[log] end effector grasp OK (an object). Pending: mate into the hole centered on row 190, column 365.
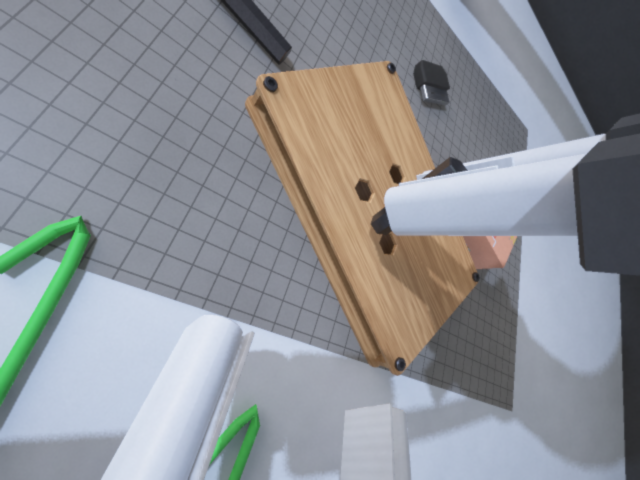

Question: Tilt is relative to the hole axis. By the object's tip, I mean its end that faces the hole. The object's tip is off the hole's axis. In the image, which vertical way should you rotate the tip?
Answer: Up
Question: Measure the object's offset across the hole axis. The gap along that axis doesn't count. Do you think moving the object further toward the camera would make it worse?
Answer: Yes
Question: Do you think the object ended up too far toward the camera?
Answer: Yes
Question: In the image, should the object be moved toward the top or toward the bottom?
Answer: Top
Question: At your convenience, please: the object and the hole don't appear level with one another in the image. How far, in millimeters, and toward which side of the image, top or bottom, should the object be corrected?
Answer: Toward the top, 19.2 mm
